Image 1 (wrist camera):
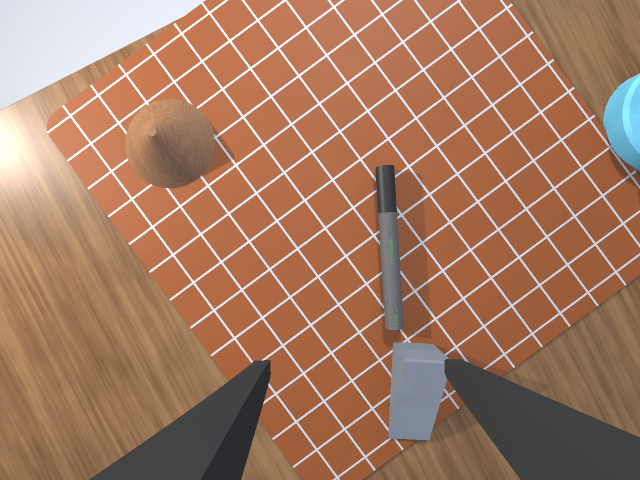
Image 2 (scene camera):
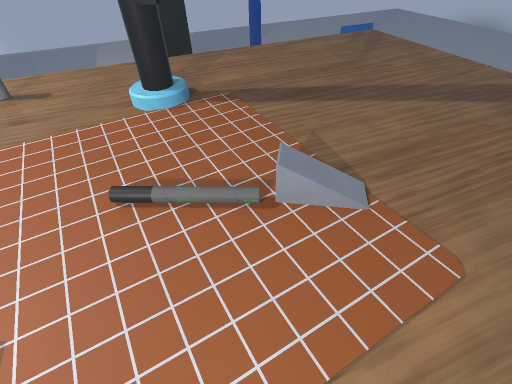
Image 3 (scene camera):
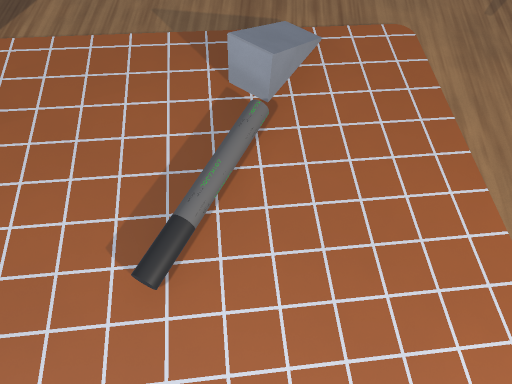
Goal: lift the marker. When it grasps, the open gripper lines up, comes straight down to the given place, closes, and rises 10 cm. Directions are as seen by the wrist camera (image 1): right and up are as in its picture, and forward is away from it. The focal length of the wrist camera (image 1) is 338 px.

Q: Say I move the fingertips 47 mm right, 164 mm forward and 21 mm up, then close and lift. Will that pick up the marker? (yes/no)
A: yes
